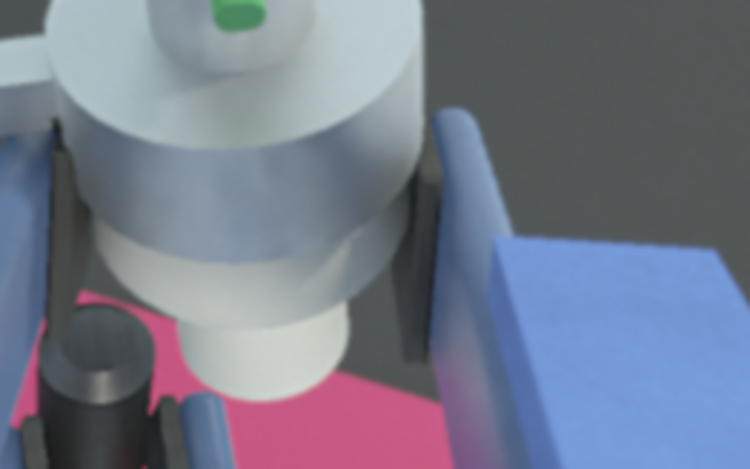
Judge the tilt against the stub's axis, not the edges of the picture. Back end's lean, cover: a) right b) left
b
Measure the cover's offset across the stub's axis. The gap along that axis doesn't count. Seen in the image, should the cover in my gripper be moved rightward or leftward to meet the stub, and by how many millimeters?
Leftward, 15.4 mm
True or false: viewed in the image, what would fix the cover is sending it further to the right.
False
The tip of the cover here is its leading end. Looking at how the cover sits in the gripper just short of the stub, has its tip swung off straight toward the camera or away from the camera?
Its tip has swung 4° toward the camera.
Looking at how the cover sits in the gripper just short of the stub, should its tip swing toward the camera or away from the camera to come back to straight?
Its tip should swing 4° away from the camera.
